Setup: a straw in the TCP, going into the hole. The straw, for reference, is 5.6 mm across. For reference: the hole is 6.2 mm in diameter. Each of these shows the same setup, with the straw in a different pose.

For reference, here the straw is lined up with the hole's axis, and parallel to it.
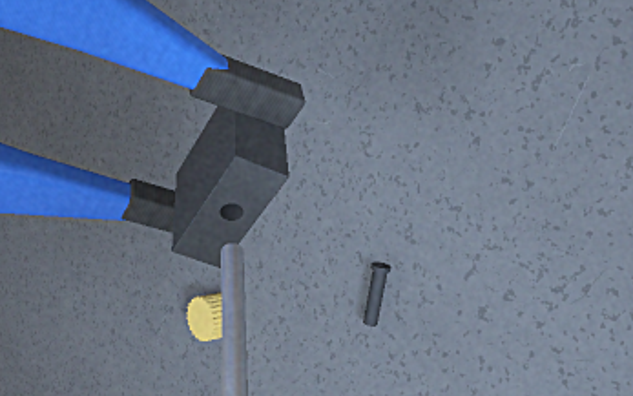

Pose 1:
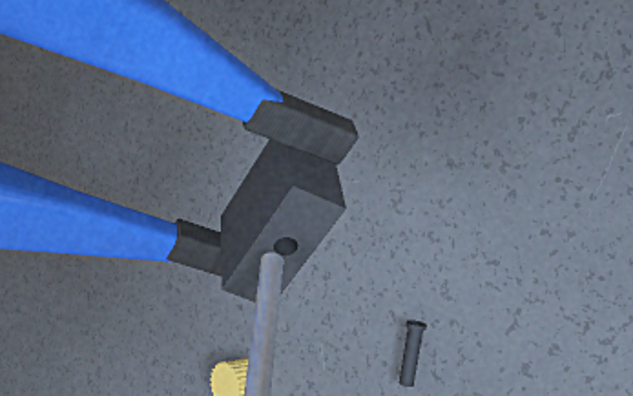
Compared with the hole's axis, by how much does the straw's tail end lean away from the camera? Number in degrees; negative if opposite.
3.6
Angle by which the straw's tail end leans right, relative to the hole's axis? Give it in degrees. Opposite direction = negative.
-8.1

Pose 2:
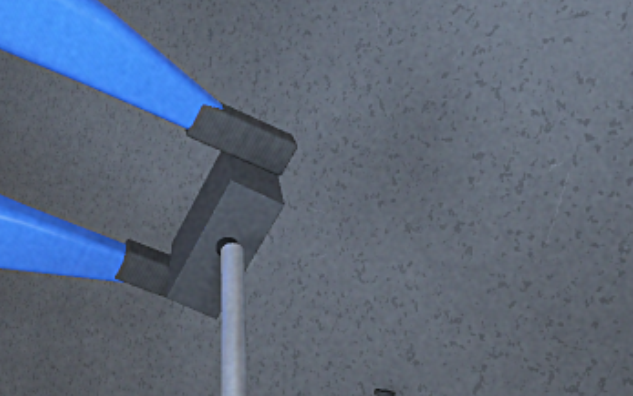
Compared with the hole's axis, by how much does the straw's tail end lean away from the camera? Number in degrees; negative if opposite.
19.0
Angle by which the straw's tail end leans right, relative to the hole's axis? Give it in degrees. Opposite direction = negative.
-1.5
